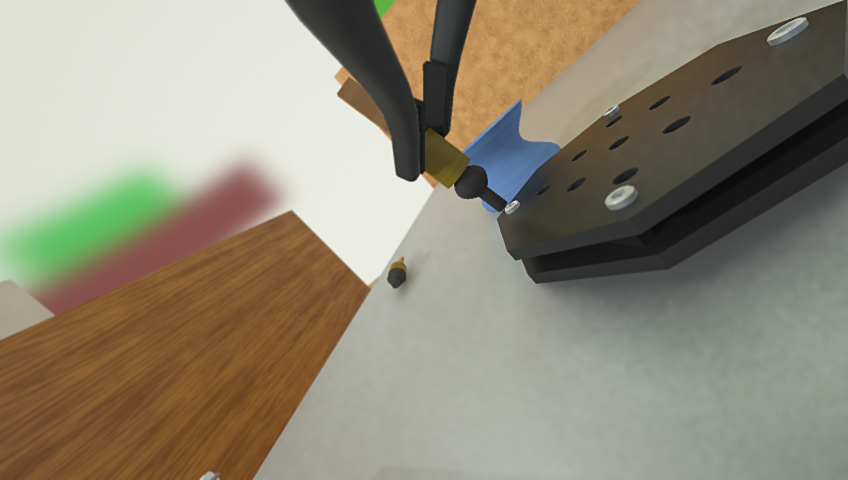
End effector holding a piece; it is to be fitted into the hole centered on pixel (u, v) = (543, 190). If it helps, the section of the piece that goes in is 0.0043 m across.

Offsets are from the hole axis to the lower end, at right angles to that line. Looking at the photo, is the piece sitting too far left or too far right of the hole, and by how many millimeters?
Too far left, 13 mm
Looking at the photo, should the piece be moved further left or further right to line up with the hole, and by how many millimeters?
Further right, 13 mm
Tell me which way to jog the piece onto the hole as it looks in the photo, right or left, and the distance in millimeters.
Right, 13 millimeters
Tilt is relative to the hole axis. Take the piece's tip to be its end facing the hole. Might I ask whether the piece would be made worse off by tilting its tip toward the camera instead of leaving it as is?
No
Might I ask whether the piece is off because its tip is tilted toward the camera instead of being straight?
No
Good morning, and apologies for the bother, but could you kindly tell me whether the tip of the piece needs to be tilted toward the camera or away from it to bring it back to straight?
Toward
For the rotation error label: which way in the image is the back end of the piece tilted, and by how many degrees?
Left, 11°
